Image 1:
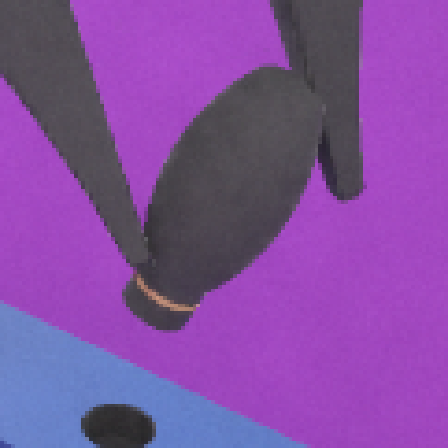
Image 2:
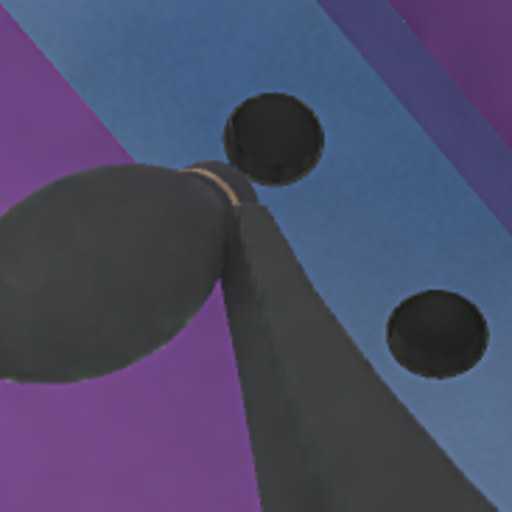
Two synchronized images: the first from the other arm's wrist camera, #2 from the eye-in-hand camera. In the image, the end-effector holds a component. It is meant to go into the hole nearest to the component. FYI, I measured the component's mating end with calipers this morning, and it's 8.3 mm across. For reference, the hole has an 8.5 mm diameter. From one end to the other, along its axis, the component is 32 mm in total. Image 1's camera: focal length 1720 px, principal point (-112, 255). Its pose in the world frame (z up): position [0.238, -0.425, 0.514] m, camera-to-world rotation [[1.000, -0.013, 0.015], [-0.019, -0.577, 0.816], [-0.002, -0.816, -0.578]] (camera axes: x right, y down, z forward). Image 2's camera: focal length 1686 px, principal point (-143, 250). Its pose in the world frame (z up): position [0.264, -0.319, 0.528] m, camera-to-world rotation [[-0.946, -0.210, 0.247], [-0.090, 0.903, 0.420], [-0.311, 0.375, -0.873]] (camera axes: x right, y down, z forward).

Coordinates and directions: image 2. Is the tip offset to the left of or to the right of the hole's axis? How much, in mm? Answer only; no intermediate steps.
left, 2.7 mm
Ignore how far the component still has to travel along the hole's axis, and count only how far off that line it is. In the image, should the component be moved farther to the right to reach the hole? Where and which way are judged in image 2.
Yes
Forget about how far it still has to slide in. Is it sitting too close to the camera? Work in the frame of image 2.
No
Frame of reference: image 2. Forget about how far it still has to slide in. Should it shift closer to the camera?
Yes
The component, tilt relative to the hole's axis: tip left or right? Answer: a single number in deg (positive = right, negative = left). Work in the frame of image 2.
22
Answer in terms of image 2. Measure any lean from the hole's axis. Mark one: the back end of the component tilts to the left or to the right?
left
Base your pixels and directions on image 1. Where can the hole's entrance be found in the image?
(118, 427)
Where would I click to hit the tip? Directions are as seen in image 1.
(153, 309)
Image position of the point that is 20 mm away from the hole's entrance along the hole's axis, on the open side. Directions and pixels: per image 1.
(131, 295)
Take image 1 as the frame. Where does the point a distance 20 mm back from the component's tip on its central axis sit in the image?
(236, 173)
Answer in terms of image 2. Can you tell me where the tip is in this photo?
(217, 206)
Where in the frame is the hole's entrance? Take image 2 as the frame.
(273, 140)
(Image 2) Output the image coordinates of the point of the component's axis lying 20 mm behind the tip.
(84, 276)
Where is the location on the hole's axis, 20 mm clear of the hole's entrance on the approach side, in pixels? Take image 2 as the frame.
(249, 217)
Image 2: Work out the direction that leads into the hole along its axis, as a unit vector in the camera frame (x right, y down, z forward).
[0.31, -0.37, 0.87]
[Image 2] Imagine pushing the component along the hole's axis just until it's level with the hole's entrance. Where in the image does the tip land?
(241, 139)
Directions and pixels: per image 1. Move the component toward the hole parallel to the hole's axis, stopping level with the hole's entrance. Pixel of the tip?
(140, 423)
